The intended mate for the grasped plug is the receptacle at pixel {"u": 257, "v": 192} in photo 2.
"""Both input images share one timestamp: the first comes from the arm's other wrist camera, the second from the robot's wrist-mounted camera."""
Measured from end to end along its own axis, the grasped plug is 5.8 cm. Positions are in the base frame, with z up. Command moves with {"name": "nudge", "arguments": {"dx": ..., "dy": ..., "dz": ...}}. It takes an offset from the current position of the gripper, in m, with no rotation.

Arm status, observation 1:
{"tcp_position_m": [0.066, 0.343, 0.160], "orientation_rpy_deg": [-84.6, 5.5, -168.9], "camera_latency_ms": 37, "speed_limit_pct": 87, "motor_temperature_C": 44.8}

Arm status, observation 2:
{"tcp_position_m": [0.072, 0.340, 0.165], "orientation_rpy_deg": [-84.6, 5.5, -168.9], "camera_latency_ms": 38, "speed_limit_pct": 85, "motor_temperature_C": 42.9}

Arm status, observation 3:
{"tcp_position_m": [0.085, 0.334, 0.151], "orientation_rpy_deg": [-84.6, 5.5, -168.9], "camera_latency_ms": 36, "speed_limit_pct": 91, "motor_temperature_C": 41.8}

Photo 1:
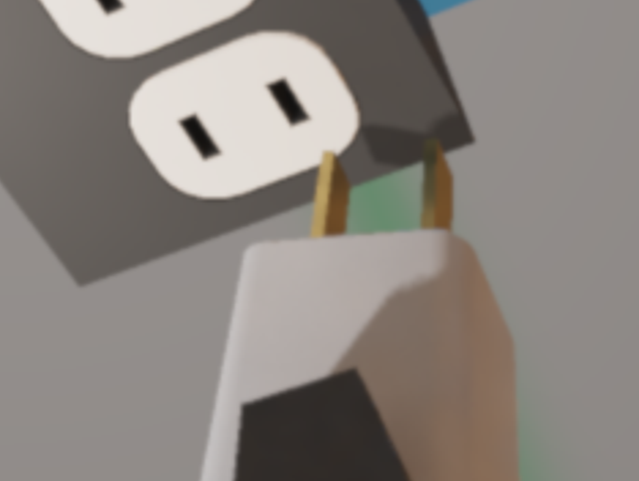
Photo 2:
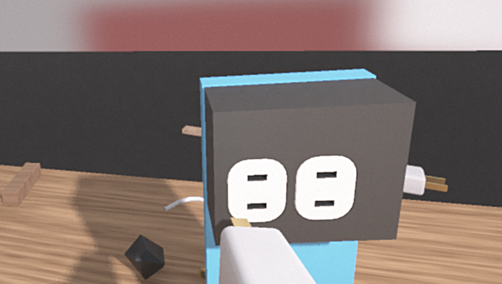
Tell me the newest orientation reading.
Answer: [-84.6, 5.5, -168.9]
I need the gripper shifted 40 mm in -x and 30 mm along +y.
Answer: {"name": "nudge", "arguments": {"dx": -0.040, "dy": 0.030, "dz": 0.000}}
